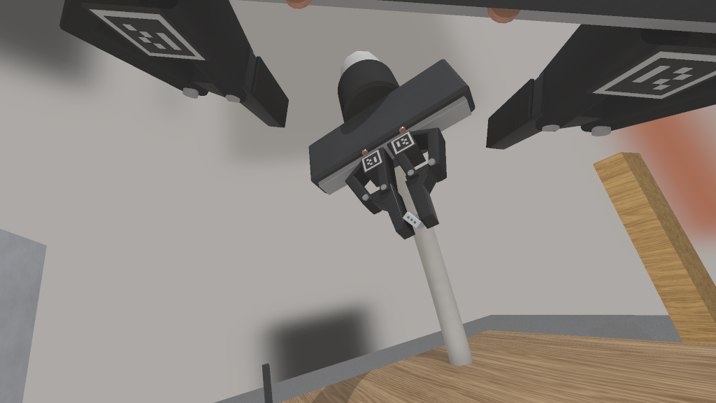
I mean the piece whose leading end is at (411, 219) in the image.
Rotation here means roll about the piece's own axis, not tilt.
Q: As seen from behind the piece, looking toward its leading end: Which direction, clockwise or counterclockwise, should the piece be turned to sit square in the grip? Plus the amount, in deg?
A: 27.6 degrees counterclockwise
